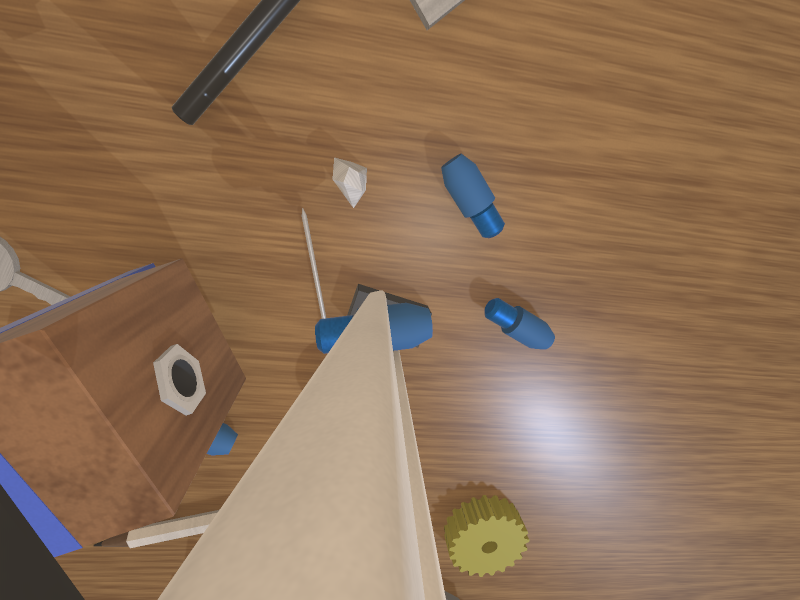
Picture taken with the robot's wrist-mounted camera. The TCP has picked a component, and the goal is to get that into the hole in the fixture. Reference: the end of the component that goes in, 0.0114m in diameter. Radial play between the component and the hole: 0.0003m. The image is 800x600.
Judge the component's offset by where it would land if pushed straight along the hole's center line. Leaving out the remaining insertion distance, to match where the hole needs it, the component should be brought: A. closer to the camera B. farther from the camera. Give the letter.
A

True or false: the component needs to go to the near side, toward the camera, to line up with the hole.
True

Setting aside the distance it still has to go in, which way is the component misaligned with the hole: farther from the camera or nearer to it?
Farther

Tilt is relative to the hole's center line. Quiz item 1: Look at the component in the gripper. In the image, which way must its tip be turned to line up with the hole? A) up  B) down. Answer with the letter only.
B

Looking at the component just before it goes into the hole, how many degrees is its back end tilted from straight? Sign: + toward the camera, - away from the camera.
-6°
